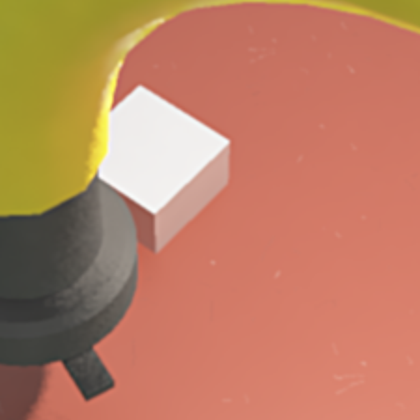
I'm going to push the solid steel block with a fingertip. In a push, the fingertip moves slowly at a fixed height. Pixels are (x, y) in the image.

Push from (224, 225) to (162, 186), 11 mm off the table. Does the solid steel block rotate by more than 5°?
No.
